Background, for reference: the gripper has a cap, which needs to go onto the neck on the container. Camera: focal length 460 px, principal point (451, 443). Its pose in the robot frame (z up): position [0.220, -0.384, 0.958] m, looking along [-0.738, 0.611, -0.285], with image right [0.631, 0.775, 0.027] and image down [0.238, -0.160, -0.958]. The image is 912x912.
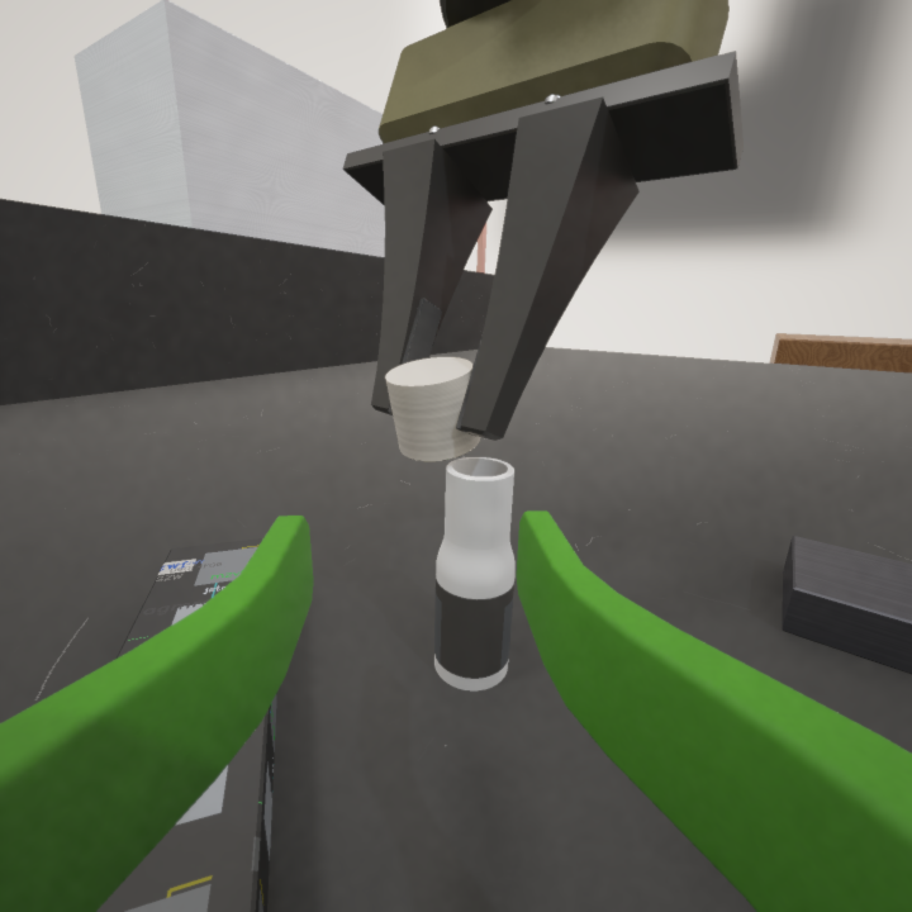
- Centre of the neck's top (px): (480, 467)
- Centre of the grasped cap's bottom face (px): (440, 442)
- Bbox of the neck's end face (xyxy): [446, 456, 514, 479]
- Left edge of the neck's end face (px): (446, 466)
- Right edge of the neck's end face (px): (514, 468)
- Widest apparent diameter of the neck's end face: 68 px
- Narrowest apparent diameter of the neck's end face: 22 px
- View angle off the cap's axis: 64°
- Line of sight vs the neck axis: 71°
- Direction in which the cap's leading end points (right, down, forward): [0.12, 0.89, 0.45]
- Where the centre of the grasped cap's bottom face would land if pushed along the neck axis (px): (439, 454)
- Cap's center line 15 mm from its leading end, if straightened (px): (441, 385)

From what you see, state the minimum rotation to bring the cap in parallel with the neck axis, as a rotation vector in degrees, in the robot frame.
[-13, -2, 0]

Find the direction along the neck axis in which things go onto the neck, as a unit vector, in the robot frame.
[0.00, 0.00, -1.00]

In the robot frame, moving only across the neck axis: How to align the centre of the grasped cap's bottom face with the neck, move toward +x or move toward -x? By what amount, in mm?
+x, 13.5 mm

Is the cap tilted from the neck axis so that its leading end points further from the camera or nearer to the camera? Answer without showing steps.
Further

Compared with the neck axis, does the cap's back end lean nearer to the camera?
Yes

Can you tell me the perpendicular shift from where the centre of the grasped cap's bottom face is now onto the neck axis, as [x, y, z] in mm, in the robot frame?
[13.5, 2.3, 0.0]

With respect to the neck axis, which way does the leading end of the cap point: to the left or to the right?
Right

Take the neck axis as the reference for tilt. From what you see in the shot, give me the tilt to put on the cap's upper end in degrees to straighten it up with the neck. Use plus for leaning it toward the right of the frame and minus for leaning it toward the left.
8°

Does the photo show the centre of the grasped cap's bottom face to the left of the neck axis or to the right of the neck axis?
Left

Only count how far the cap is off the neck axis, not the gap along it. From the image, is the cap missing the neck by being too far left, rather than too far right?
Yes

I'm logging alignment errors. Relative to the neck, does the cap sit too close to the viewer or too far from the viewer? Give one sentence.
It sits too far from the viewer.

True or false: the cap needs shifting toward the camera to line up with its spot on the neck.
True
